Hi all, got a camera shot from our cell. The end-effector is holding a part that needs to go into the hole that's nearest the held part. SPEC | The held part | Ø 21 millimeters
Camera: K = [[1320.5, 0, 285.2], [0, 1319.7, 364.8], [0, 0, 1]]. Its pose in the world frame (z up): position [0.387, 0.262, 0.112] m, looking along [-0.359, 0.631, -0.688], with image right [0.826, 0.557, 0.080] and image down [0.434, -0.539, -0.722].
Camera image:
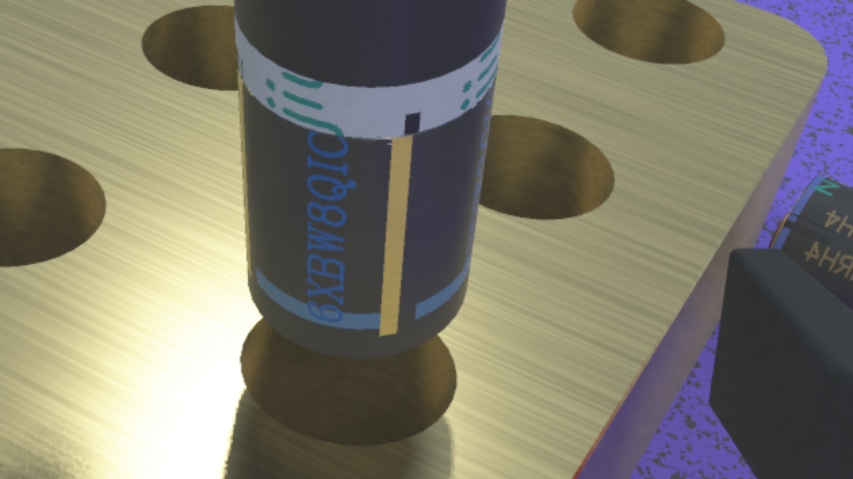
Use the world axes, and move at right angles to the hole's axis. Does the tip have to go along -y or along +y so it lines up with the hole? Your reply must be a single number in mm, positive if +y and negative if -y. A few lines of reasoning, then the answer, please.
Move right ≈ 0.5 mm, along [0.90, 0.44, 0.00]
Move farther from the camera ≈ -1.2 mm, along [-0.44, 0.90, 0.00]
y: 0.5 × 0.44 + -1.2 × 0.9 = -0.9 mm
Answer: -0.9
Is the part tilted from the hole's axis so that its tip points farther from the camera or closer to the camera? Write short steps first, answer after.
If it were straight, the part would be seen about 51° from end-on
It's seen about 44° from end-on
Its tail end leans 51 - 44 = 7° closer to the camera, so its tip points farther from the camera
Answer: Farther
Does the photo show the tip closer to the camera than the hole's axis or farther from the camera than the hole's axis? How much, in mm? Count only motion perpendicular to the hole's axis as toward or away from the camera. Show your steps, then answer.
Tip at (357, 276), hole at (348, 365)
Gap along the axis ≈ 10.6 mm
Pushed straight in, it lands at (344, 357)
Its miss has a component of 8.0 px farther from the camera
Scale that way ≈ 6.75 px/mm
Offset = 8.0 / 6.75 = 1.2 mm
Answer: Farther, 1.2 mm
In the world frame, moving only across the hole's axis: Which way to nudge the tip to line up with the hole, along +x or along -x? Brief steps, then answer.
Move right ≈ 0.5 mm, along [0.90, 0.44, 0.00]
Move farther from the camera ≈ -1.2 mm, along [-0.44, 0.90, 0.00]
x: 0.5 × 0.9 + -1.2 × -0.44 = 1.0 mm
Answer: +x
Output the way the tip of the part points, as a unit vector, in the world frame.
[0.01, 0.15, -0.99]
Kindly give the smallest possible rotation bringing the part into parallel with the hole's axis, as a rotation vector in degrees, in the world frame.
[-9, 1, 0]
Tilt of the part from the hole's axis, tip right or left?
Right
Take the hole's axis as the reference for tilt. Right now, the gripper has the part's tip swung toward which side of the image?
Right
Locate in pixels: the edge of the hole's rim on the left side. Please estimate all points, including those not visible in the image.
(241, 349)
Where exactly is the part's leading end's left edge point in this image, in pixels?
(249, 266)
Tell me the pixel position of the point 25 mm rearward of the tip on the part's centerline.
(366, 64)
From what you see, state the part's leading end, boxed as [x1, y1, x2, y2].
[248, 201, 466, 360]
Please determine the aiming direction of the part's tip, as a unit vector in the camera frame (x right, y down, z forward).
[0.01, 0.64, 0.77]
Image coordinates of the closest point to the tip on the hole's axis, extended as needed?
(361, 285)
